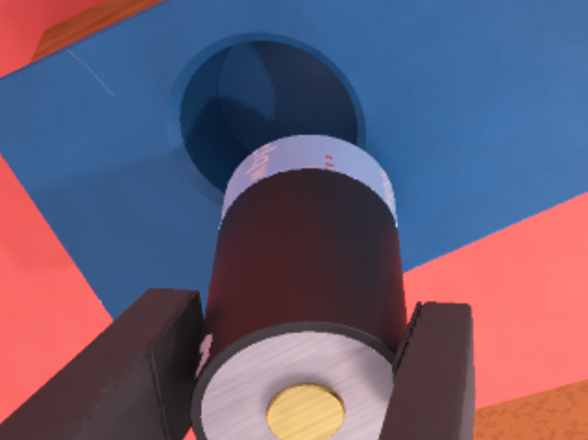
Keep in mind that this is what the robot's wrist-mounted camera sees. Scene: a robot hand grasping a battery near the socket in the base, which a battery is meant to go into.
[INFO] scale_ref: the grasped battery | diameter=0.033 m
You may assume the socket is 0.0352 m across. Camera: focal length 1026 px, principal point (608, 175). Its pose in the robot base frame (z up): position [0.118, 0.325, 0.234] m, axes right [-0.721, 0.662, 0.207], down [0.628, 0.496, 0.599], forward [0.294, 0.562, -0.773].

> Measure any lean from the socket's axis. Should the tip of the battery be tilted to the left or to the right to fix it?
The tip should be tilted to the right.
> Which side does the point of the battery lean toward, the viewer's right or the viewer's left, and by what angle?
The viewer's left, 10°
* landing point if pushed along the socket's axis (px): (315, 200)
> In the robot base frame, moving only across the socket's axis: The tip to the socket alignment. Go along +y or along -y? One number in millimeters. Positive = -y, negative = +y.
15.5
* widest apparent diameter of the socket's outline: 183 px
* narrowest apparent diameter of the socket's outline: 164 px
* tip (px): (311, 206)
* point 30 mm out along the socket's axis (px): (223, 175)
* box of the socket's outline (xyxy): [177, 42, 355, 211]
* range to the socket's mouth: 21.7 cm
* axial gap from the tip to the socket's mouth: 4.2 mm
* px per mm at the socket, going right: 5.1
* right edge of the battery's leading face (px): (394, 198)
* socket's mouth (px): (266, 129)
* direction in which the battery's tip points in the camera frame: [-0.23, -0.48, 0.85]
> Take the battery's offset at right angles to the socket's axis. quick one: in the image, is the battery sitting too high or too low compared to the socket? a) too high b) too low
b
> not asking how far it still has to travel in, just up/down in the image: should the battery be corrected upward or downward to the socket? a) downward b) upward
b
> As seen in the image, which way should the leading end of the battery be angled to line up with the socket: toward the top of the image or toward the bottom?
bottom
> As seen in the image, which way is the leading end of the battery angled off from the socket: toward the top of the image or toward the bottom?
top
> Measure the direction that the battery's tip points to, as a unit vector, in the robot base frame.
[0.11, 0.08, -0.99]
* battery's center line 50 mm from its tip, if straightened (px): (243, 315)
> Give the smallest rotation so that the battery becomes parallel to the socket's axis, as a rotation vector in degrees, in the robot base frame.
[15, -1, 2]
